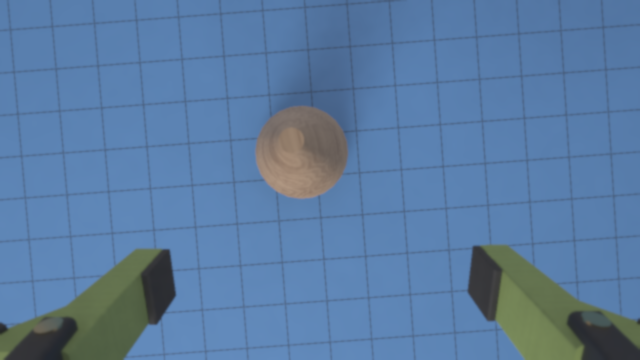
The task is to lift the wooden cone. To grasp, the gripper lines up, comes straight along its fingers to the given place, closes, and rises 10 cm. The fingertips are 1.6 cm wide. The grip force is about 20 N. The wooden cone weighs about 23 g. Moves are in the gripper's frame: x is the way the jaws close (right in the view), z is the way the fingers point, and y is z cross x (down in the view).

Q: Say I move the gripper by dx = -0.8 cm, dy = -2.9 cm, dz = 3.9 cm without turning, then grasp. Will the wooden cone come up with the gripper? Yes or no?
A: Yes
